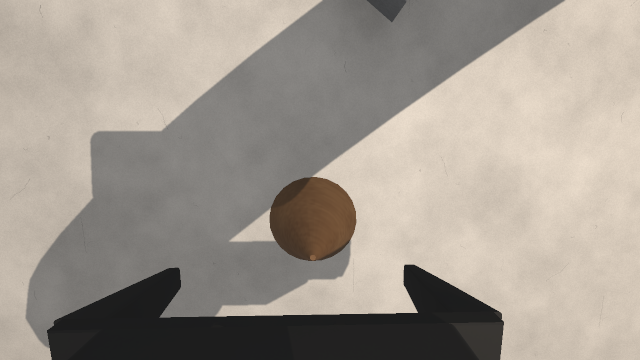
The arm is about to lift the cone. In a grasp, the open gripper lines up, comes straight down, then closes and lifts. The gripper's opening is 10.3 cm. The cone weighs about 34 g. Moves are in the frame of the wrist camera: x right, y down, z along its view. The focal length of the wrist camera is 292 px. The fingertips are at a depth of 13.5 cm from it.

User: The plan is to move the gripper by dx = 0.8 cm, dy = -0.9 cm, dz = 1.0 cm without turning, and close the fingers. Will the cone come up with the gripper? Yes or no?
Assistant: Yes

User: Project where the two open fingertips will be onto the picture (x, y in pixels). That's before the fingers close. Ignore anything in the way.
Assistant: (205, 251) and (412, 248)
